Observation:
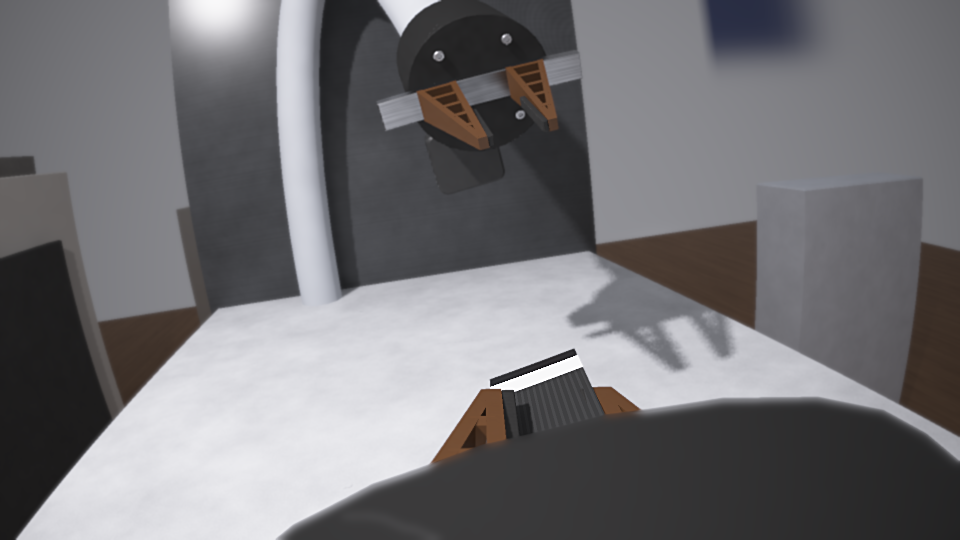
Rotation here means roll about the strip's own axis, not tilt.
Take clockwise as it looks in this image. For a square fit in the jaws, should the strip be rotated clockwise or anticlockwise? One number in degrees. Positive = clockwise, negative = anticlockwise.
21

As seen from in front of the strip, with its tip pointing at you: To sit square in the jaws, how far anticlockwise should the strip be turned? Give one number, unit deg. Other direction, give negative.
21

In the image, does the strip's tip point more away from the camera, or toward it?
Away
